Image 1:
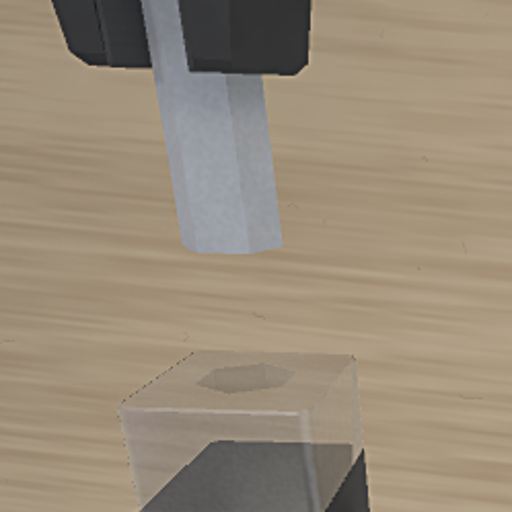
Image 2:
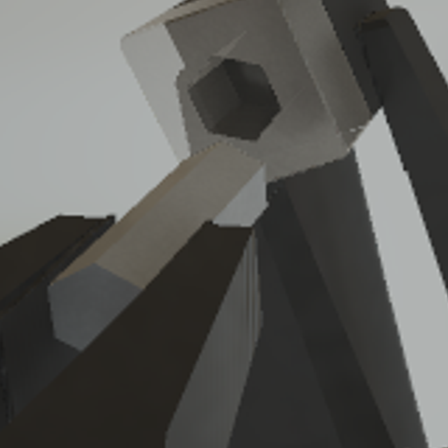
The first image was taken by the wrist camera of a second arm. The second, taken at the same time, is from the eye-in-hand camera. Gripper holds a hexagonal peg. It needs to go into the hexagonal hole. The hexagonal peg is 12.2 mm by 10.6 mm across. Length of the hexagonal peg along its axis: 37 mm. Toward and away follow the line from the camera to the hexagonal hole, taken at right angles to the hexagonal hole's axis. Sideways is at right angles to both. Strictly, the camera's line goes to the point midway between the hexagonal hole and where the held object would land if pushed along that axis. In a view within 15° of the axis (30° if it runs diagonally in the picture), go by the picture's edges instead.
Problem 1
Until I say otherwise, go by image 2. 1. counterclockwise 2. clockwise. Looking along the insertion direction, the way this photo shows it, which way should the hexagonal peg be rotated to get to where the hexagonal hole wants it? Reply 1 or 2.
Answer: 1
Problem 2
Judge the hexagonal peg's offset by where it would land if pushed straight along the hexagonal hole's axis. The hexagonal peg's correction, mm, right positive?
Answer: -5.2 mm
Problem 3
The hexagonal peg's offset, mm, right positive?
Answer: 5.2 mm
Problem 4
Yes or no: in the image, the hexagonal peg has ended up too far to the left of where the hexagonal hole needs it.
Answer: No
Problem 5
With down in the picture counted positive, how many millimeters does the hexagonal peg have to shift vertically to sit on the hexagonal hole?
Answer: -5.2 mm
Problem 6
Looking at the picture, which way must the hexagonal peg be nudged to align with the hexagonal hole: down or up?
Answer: Up
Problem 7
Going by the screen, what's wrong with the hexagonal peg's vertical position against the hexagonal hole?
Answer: It's low
